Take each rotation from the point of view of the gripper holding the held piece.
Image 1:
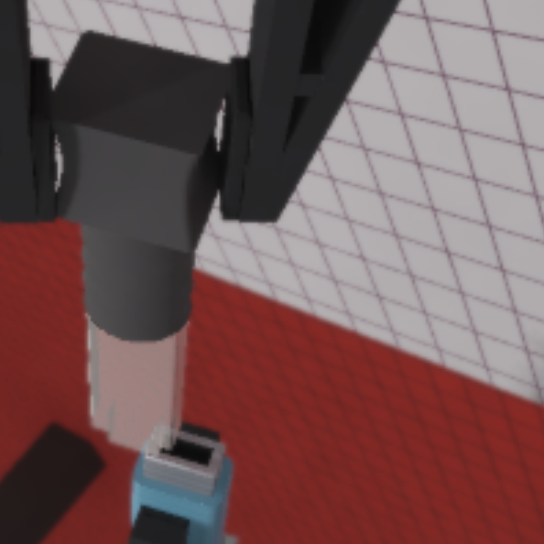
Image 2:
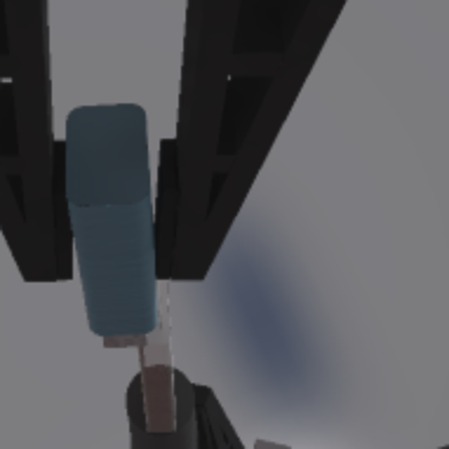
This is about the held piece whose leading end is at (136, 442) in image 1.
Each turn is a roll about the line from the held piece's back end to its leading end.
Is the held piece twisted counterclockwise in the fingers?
no

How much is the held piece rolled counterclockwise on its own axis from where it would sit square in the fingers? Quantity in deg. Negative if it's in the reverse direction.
-19
